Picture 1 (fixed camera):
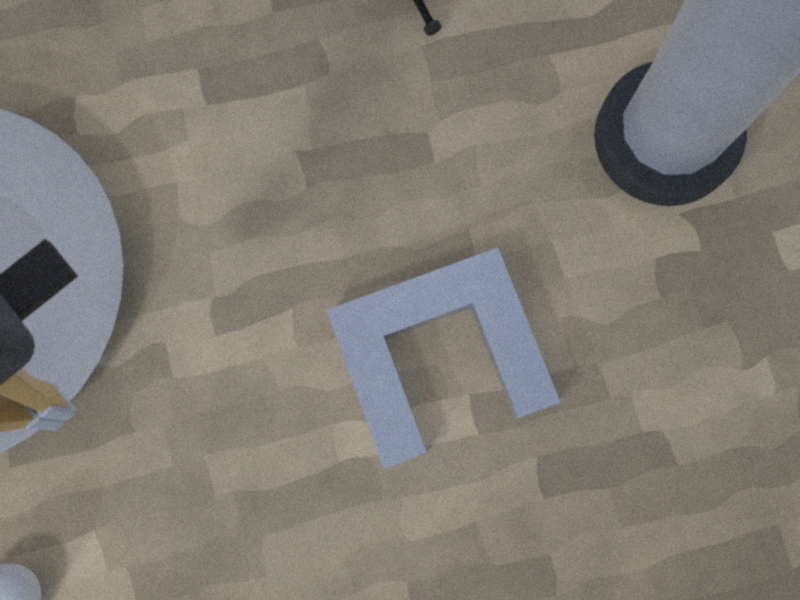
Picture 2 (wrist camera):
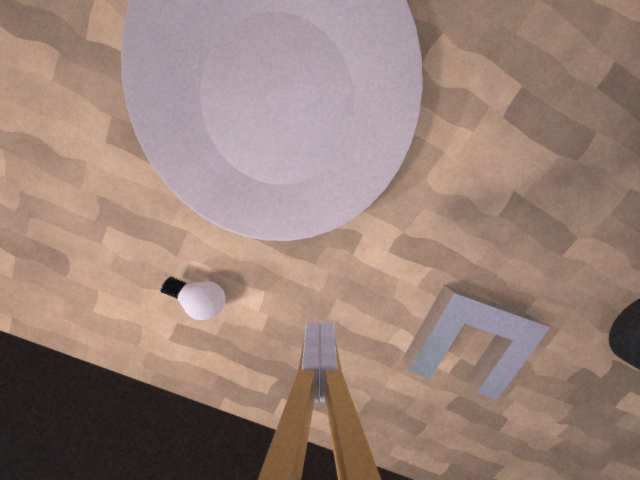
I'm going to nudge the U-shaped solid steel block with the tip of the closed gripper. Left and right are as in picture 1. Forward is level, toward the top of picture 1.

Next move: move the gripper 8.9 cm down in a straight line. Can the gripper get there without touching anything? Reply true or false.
true
